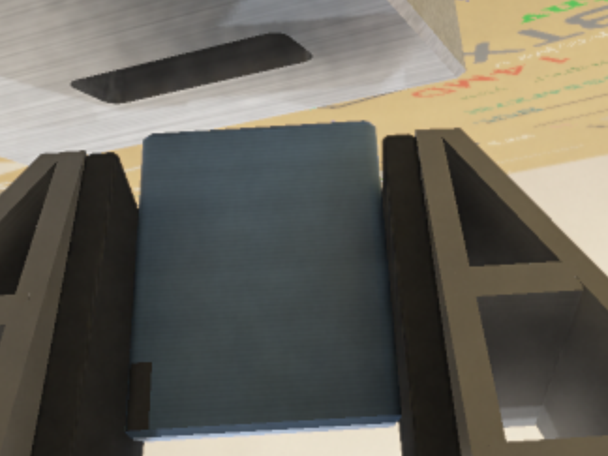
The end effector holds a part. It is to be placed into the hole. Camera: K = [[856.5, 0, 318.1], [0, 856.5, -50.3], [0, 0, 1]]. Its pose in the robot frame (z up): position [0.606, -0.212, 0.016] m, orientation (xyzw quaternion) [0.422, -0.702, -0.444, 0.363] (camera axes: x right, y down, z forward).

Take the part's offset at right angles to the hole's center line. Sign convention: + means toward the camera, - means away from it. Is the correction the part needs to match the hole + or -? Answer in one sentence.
The correction is +.
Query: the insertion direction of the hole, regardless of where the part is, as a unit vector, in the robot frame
[-0.16, 0.00, -0.99]
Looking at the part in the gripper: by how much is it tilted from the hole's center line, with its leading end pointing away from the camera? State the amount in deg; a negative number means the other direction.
3.1
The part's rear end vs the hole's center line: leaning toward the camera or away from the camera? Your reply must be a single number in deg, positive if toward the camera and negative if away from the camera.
3.1
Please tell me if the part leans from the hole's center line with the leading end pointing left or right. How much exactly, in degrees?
1.5° right
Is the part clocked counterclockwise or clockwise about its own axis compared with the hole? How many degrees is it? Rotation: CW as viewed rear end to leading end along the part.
21.4° clockwise
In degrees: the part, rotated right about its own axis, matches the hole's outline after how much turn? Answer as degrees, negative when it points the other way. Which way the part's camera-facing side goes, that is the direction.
-21.4
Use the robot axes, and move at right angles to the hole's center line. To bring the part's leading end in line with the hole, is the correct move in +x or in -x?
+x
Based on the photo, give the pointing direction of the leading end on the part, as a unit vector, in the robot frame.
[-0.22, 0.00, -0.98]
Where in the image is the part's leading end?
(261, 138)
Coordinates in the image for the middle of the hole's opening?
(189, 71)
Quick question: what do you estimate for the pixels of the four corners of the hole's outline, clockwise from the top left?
(62, 83), (281, 29), (318, 59), (112, 105)
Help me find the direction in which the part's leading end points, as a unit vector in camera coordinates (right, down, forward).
[-0.05, -0.85, 0.53]
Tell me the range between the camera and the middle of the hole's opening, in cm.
6.9 cm
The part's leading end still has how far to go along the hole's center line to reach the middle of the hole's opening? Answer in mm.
4.3 mm
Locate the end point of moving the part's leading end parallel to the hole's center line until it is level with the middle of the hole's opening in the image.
(259, 88)
